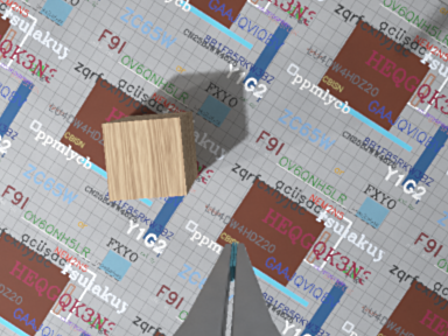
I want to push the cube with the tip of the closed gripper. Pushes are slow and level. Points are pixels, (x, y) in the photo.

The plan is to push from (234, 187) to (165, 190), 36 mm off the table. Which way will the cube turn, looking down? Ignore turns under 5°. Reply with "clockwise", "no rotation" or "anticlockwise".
clockwise
